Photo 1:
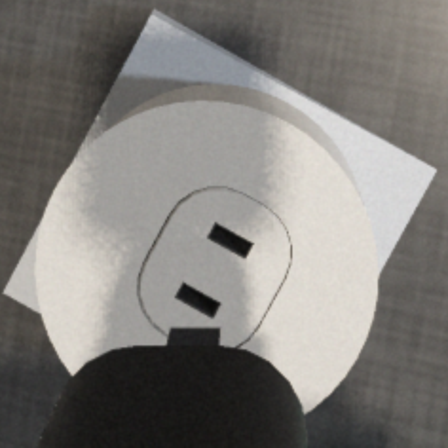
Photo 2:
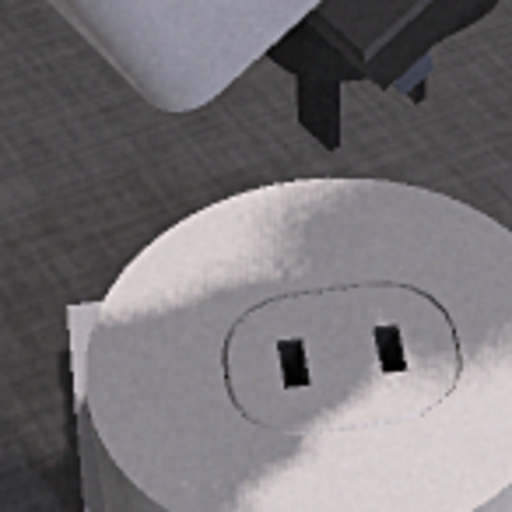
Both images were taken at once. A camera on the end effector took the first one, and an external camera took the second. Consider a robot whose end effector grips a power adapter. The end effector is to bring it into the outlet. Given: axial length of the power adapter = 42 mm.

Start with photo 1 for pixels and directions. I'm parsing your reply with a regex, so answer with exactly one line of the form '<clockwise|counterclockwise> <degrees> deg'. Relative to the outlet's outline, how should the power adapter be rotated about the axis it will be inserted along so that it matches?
clockwise 28 deg
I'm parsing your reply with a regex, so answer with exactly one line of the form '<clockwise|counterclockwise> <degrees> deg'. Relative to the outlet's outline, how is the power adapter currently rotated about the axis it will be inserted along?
counterclockwise 28 deg
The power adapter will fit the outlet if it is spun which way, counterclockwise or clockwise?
clockwise
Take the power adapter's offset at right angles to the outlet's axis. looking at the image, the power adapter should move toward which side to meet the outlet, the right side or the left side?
the left side
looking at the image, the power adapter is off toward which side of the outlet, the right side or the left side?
the right side
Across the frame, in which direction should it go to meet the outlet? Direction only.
left
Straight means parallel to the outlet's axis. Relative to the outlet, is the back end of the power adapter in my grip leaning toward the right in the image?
Yes
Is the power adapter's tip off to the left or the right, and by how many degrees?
The left, 3°
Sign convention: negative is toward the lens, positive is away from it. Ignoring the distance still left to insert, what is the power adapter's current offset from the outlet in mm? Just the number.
-4
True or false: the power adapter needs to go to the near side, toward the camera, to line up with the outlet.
False
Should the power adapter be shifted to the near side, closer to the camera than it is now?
No
